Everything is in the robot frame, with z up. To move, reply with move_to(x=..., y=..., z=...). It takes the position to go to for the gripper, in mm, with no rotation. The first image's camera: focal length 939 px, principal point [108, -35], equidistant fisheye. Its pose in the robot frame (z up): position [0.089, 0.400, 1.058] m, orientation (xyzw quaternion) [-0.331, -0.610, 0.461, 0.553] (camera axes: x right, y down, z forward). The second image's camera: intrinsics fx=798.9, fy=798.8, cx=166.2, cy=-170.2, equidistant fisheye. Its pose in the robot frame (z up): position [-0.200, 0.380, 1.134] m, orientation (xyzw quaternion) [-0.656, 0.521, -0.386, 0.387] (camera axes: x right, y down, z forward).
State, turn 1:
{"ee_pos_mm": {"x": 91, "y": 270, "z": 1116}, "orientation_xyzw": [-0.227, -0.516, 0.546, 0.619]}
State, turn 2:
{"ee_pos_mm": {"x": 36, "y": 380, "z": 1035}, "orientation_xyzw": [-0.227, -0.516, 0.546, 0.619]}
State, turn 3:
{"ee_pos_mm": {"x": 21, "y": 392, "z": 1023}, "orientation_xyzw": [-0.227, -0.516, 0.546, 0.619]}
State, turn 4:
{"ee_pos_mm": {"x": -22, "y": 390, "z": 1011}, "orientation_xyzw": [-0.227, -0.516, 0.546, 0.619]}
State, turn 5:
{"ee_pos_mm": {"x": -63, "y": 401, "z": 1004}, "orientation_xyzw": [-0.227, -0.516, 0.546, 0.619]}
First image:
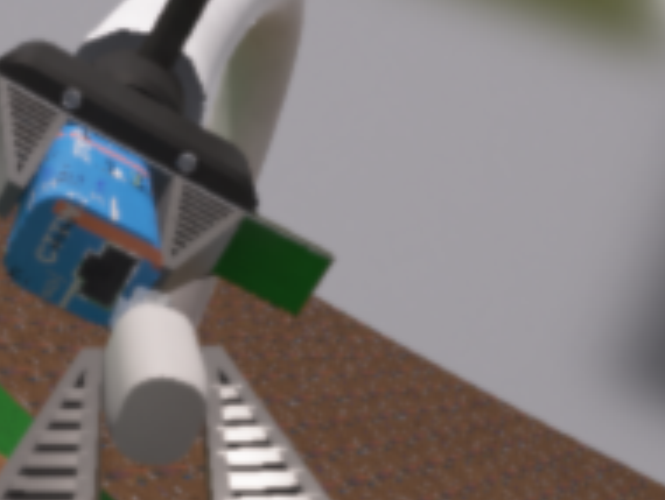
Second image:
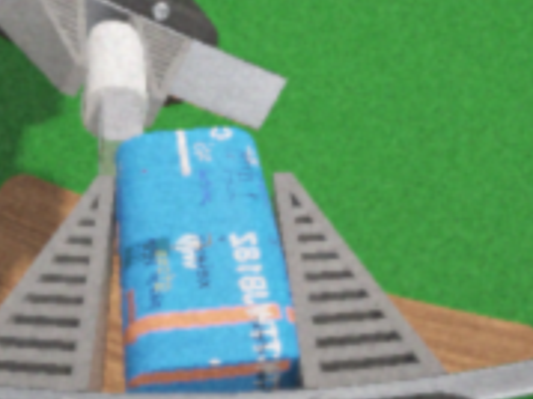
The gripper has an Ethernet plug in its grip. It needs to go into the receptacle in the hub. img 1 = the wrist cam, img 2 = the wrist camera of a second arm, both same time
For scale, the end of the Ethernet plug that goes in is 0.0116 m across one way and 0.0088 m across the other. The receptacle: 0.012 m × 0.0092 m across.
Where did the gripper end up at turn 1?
{"x": 91, "y": 270, "z": 1116}
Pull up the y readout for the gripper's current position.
401 mm
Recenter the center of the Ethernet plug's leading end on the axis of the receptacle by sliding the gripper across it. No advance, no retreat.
move_to(x=-61, y=393, z=1007)
